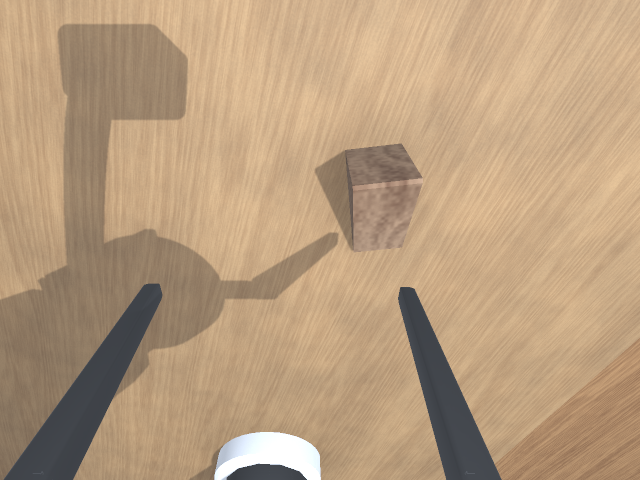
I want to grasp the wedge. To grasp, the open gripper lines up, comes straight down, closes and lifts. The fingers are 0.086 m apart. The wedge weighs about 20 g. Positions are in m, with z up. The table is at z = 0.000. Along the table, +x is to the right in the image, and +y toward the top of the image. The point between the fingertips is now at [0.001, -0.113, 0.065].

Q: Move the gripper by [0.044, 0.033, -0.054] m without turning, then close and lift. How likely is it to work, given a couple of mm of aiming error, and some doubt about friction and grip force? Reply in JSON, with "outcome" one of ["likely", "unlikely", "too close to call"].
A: {"outcome": "too close to call"}

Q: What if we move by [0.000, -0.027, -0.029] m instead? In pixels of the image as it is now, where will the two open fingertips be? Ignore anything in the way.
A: [196, 293] and [380, 296]

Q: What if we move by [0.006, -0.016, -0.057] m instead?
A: [219, 239] and [386, 242]

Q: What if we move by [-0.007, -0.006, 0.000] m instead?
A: [146, 303] and [378, 306]

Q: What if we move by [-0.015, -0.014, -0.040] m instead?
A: [165, 257] and [347, 260]
